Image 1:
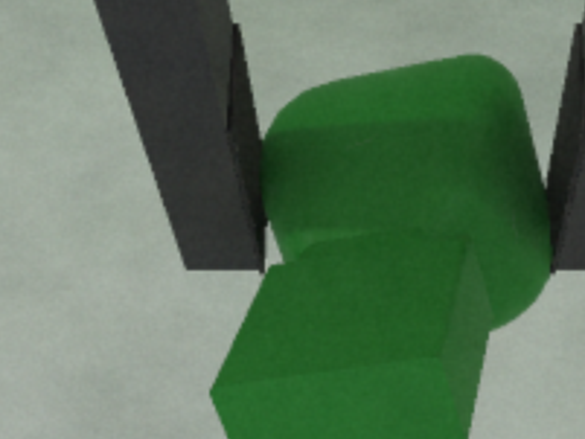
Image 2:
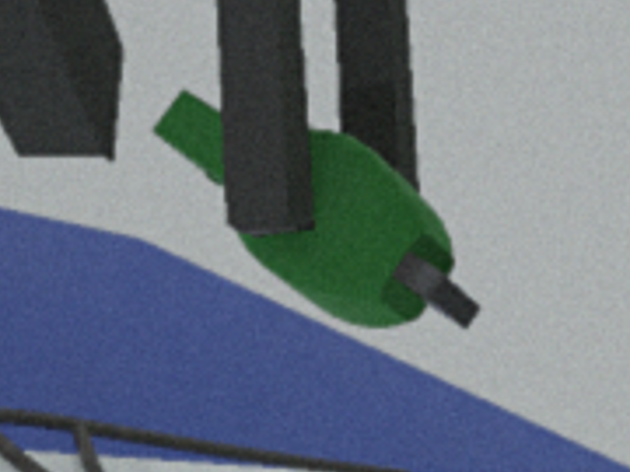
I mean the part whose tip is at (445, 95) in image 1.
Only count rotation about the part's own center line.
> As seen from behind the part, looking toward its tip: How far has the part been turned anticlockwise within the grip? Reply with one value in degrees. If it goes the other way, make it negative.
15
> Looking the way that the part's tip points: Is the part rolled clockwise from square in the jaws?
no
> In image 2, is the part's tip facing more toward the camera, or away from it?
toward
